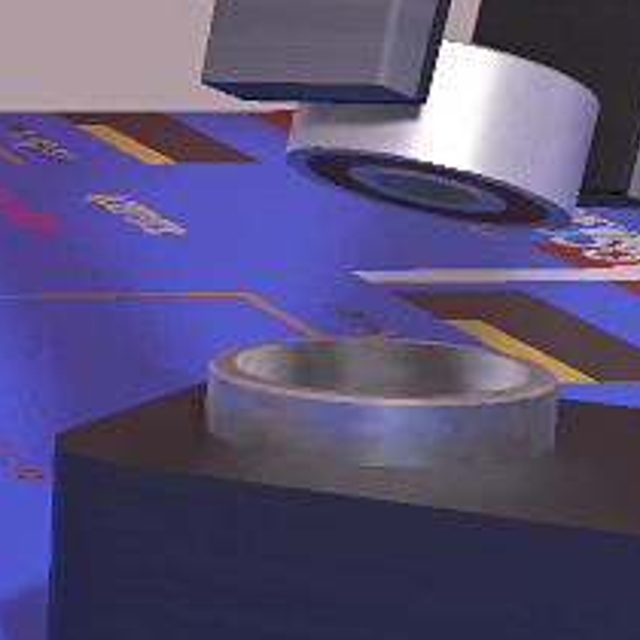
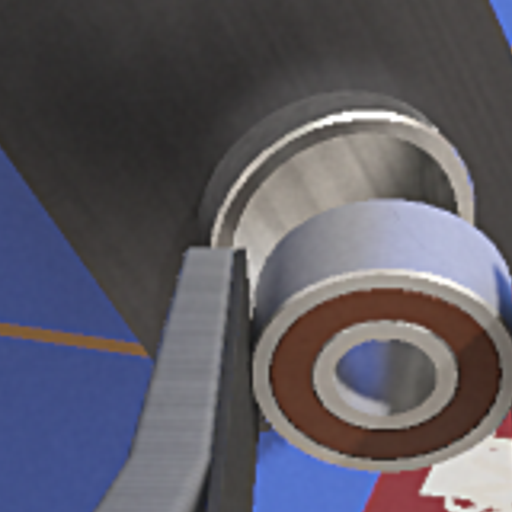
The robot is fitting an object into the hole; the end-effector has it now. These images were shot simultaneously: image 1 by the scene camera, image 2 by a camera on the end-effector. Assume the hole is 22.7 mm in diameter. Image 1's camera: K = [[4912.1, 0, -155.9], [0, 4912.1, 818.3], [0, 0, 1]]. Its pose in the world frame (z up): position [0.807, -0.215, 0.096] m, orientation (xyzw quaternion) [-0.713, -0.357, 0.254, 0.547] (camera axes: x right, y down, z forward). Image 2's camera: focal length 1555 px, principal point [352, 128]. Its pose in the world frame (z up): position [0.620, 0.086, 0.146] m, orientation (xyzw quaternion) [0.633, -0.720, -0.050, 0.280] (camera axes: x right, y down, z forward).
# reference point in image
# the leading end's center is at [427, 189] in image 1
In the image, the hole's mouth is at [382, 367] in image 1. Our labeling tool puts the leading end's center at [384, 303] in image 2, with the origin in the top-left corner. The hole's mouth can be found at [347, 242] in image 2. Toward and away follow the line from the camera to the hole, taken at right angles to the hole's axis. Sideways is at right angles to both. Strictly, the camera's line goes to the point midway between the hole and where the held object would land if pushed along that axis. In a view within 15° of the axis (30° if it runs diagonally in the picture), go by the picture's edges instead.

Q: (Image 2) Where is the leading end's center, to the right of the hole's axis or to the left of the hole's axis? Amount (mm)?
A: 0.4 mm left

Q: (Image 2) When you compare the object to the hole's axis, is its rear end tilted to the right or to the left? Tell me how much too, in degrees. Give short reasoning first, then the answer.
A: Leading end at [384, 303]
10 mm back along its center line: [385, 384]
If it were straight, that would be at [428, 368]
The difference has a component of 44.6 px to the left
At about 12.44 px/mm, that's 44.6 / 12.44 = 3.6 mm
Its rear end leans asin(3.6 / 10) = 21° that way, so its leading end points to the right
So: 21 deg left

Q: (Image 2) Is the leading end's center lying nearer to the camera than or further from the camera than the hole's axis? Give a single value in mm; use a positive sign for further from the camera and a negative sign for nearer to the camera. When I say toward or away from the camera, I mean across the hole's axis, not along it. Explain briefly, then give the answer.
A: Image 2: leading end at [384, 303], hole at [347, 242]
Image 1: leading end at [427, 189], hole at [382, 367]
Let g be the gap along the axis, d the offset away from image 2's camera, and s the offset to the right in image 2
s ≈ -0.4 mm
In image 2 it looks 6.1 mm out along the axis: 0.59 g + 0.81 d = 6.1
In image 1 it looks 13.5 mm out along the axis: 0.98 g + 0.06 d - 0.17 s = 13.5
Solving: g = 13.9 mm, d = -2.6 mm
So: -2.6

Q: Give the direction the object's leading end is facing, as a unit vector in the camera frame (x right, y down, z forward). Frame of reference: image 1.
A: [-0.24, 0.97, -0.03]

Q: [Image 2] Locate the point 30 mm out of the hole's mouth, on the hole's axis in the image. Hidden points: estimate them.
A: [477, 429]

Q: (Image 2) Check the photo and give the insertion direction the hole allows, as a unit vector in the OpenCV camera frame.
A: [-0.34, -0.43, 0.84]

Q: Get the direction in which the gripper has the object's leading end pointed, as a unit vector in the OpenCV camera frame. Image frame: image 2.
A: [0.01, -0.56, 0.83]

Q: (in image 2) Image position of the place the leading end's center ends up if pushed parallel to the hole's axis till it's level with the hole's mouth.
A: [331, 226]

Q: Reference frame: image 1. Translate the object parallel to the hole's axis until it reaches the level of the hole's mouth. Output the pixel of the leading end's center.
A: [416, 369]

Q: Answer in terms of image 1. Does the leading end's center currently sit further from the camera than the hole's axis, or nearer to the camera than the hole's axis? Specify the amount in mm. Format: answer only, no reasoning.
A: 0.4 mm nearer
